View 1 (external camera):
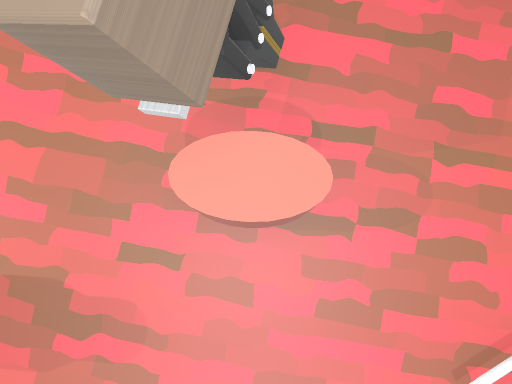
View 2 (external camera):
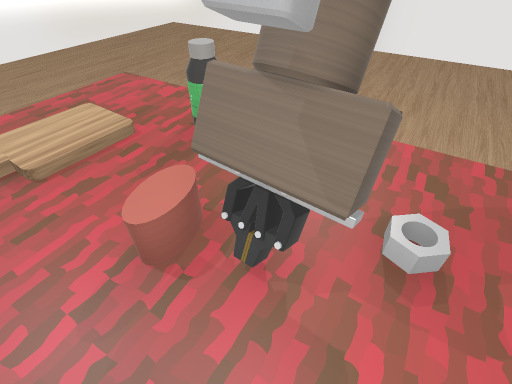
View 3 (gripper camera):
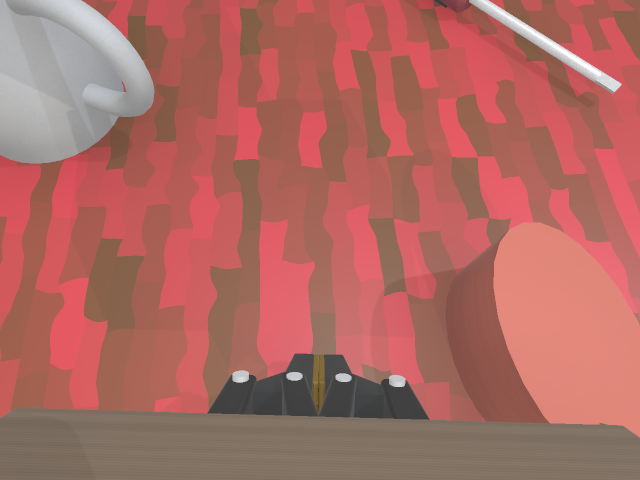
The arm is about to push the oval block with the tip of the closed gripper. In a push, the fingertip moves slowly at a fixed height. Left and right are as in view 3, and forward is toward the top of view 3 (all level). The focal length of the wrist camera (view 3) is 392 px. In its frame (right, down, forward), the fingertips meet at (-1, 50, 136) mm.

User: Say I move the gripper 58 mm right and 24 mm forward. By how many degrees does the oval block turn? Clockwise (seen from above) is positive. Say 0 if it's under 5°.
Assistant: 18
